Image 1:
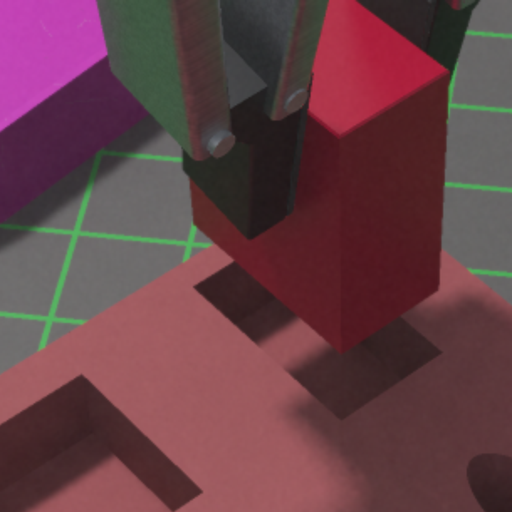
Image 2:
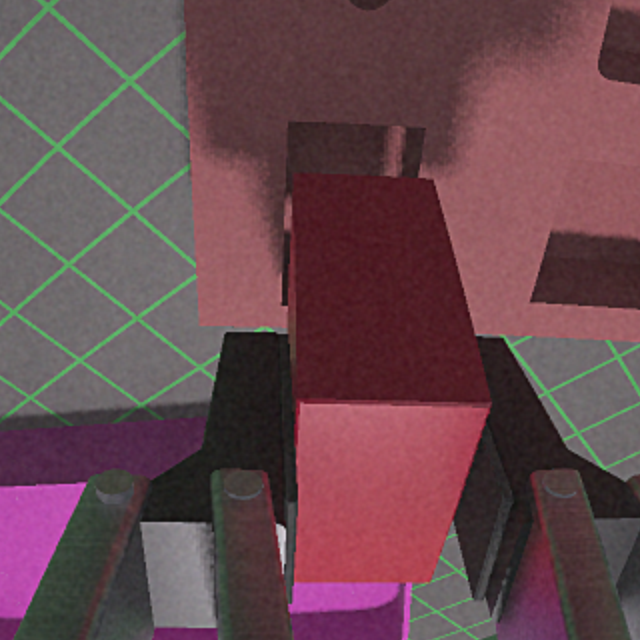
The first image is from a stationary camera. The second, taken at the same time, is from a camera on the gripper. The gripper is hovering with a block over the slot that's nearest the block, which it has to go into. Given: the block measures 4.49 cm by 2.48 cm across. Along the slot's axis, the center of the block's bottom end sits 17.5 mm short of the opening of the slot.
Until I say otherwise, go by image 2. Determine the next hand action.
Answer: It's lined up and straight, so push it straight in.
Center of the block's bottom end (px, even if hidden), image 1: (314, 258)
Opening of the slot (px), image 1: (315, 319)
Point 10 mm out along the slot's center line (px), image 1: (314, 285)
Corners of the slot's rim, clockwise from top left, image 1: (192, 286), (292, 224), (442, 352), (341, 420)
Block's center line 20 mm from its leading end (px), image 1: (312, 183)
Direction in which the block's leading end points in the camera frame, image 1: [0.02, 0.56, 0.83]
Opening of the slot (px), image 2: (348, 222)
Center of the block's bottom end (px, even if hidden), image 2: (353, 273)
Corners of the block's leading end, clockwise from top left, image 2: (295, 173), (430, 179), (399, 357), (287, 354)
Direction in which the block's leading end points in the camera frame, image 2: [0.02, -0.75, 0.66]
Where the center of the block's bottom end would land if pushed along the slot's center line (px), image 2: (347, 222)
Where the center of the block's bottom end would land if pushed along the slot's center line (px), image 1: (316, 318)
